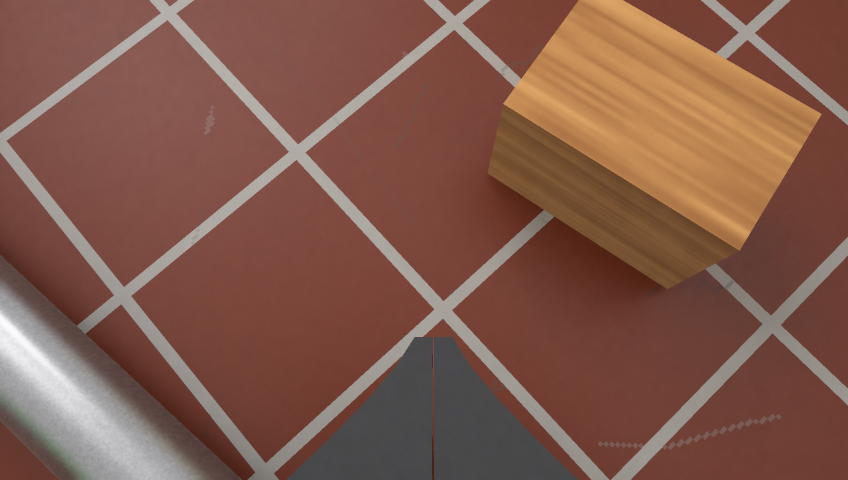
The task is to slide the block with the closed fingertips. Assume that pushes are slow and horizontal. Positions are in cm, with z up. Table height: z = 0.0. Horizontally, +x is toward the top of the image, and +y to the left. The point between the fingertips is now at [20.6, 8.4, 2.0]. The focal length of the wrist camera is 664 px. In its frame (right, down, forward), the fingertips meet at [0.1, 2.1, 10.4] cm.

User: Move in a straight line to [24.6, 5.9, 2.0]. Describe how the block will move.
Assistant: It slides, and turns clockwise by about 20° (seen from above).
